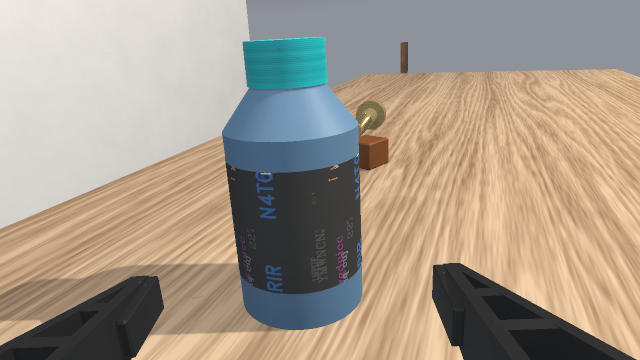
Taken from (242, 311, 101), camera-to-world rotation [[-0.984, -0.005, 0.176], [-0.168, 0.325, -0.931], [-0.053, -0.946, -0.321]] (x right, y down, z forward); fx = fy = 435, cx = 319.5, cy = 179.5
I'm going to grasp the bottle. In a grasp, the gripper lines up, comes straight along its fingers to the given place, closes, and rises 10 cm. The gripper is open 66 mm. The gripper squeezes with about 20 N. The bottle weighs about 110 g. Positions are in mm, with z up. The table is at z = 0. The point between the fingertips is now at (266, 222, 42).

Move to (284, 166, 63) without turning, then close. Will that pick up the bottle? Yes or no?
Yes
